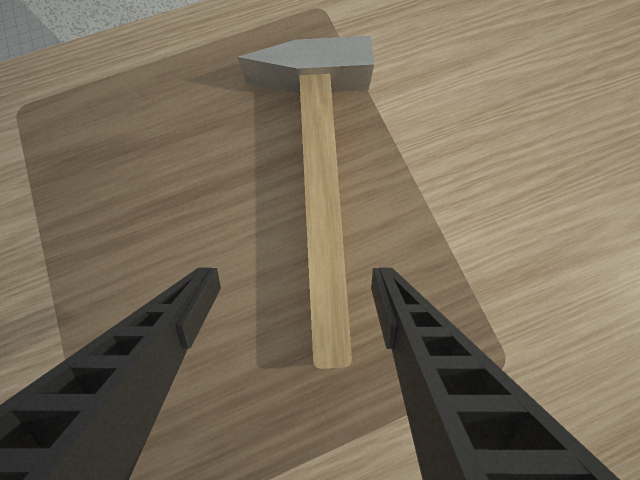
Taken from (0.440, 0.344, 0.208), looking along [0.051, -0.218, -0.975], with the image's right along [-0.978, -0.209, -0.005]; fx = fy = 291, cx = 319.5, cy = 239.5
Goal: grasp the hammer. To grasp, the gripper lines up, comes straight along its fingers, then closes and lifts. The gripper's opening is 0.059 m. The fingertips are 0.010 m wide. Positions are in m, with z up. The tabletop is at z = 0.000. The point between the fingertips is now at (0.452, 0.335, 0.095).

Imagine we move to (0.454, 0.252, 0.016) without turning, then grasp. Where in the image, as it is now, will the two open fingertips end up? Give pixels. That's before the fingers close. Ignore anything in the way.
(287, 174) and (370, 173)

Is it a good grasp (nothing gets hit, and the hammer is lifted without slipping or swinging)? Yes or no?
No

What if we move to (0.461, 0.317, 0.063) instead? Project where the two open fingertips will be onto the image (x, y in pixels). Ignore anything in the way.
(233, 245) and (349, 245)

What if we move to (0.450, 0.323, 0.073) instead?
(246, 258) and (372, 258)

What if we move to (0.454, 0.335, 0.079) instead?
(225, 280) and (360, 280)

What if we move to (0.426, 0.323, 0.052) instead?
(299, 273) and (409, 273)
